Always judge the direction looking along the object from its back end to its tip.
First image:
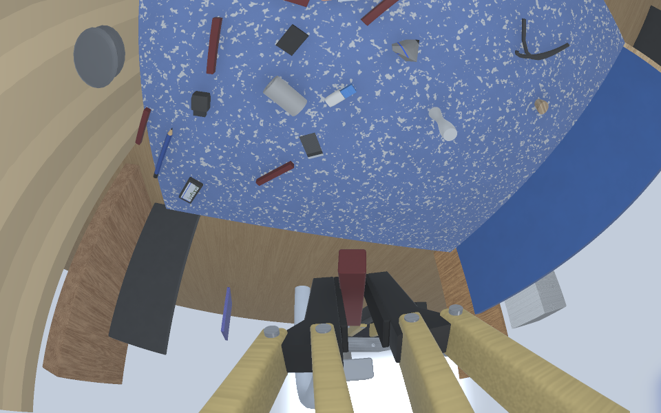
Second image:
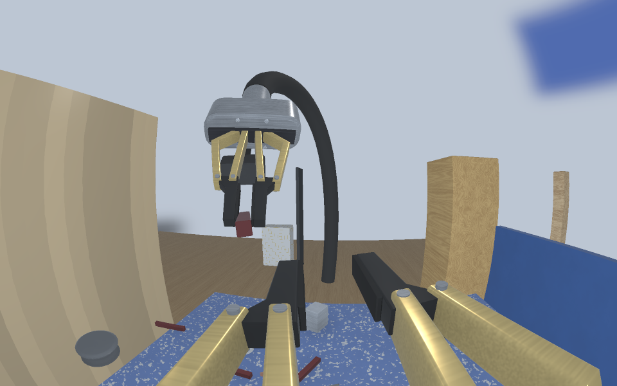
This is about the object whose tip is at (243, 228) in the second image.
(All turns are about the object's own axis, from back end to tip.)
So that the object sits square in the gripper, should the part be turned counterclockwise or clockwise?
Counterclockwise
